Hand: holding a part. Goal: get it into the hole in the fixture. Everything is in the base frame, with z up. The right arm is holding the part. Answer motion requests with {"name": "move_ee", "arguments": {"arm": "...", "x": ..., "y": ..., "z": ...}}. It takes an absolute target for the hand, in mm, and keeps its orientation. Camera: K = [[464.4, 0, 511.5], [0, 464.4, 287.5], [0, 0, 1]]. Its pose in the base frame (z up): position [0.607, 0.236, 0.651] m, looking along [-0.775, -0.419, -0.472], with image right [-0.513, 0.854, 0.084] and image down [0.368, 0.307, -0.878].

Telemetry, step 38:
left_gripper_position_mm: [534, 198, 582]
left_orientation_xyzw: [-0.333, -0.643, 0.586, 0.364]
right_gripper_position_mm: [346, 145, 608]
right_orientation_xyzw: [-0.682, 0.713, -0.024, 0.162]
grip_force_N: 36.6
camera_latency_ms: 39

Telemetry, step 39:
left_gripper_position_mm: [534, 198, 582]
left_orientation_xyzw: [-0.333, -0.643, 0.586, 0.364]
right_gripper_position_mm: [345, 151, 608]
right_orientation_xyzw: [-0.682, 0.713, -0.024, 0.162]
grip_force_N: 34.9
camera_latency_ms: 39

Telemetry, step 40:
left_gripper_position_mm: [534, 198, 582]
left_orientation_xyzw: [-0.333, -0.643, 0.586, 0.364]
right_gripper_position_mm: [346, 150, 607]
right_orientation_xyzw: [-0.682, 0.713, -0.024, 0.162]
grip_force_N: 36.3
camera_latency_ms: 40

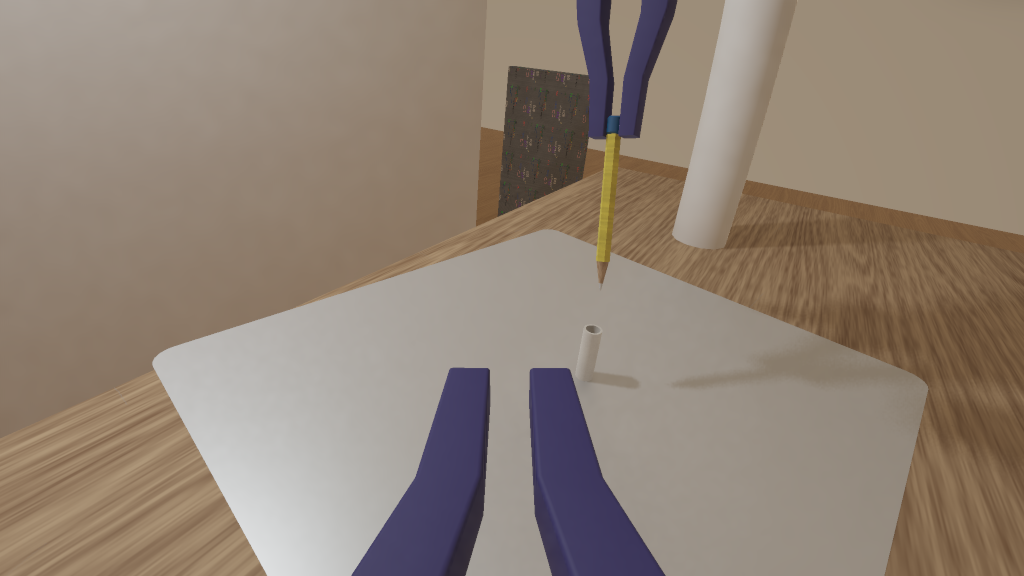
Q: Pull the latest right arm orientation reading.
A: [-0.682, 0.713, -0.024, 0.162]
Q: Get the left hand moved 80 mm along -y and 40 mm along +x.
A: {"name": "move_ee", "arguments": {"arm": "left", "x": 574, "y": 118, "z": 582}}
